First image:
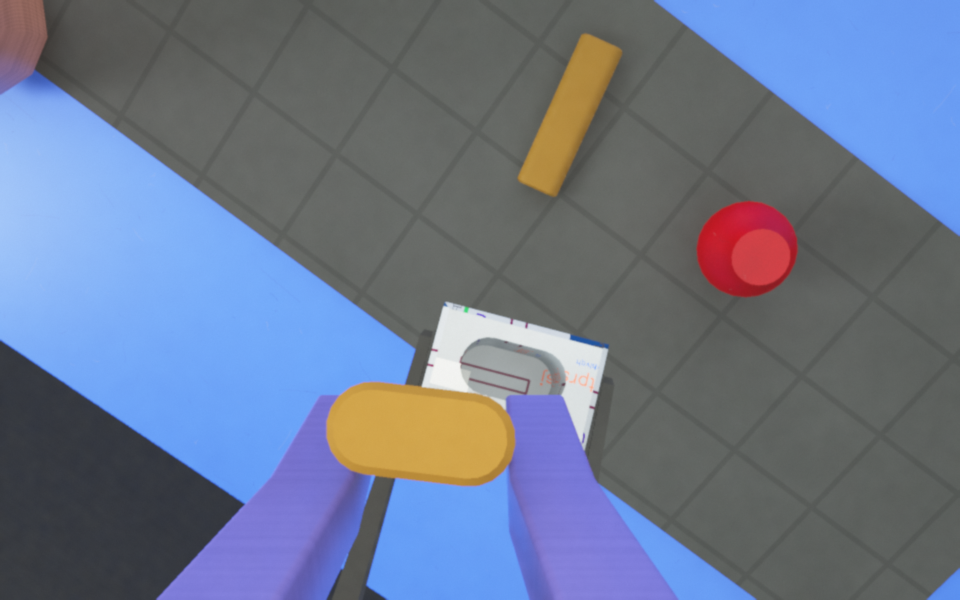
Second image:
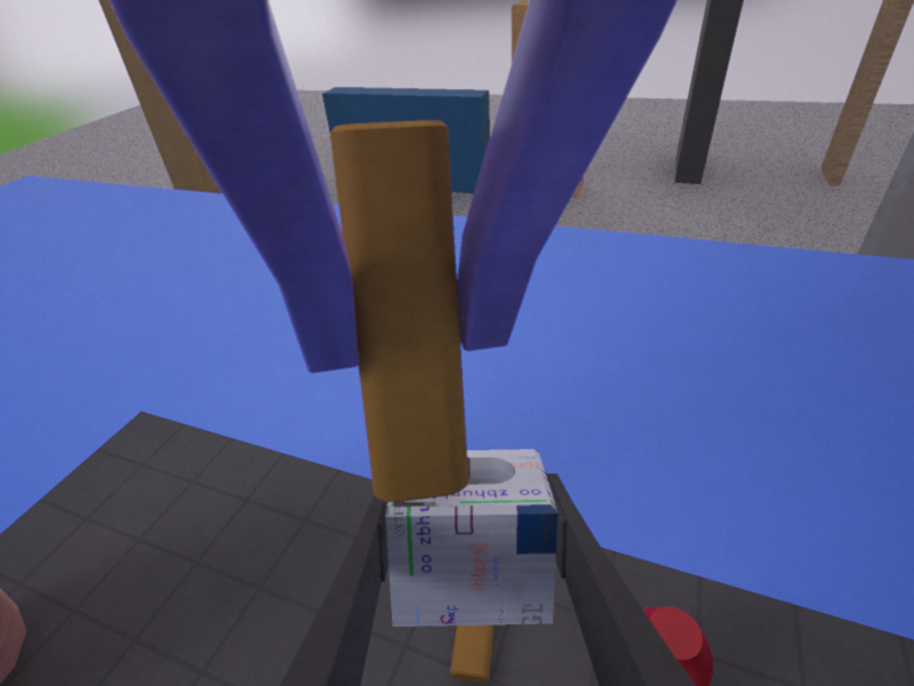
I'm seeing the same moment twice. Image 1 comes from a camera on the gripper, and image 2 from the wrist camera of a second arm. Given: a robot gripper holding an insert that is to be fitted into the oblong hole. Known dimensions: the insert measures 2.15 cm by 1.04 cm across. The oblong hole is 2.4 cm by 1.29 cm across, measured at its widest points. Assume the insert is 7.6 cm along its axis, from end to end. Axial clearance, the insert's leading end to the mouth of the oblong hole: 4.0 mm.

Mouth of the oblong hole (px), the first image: (513, 372)
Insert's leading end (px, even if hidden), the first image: (450, 422)
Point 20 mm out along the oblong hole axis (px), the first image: (521, 368)
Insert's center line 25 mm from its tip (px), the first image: (444, 424)
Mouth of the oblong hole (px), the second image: (467, 470)
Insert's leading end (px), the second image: (421, 488)
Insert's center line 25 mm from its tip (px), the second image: (412, 384)
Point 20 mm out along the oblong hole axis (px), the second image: (466, 396)
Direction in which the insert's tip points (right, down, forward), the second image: [0.06, 0.95, 0.29]
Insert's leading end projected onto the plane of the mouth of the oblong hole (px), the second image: (422, 503)
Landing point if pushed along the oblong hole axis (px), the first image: (450, 421)
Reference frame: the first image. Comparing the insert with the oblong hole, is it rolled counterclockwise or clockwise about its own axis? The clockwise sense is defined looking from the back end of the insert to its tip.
Counterclockwise
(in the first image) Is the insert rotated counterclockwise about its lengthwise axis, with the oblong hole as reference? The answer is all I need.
Yes
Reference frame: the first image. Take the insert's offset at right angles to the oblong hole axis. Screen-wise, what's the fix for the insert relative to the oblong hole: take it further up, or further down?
Take it further up on the screen.
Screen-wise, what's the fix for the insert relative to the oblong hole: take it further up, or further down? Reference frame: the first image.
Take it further up on the screen.
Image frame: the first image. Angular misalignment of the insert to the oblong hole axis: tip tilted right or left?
Right
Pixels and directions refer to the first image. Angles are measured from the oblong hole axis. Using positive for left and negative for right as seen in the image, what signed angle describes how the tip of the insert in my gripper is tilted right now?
-2°
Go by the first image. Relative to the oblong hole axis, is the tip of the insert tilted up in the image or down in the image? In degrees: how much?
1 degree down
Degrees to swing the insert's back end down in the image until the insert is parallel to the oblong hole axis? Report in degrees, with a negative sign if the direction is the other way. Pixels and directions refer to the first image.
1
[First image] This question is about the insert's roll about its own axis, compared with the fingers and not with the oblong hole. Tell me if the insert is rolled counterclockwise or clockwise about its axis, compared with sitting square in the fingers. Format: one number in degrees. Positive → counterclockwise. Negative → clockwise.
-7
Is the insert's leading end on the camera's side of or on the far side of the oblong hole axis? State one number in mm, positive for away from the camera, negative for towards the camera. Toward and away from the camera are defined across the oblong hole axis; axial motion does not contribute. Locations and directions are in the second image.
-13.6
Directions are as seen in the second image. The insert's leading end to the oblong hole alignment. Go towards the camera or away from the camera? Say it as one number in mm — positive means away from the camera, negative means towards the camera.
13.6
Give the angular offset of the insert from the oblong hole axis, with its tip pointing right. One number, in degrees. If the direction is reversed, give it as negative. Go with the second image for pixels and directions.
2
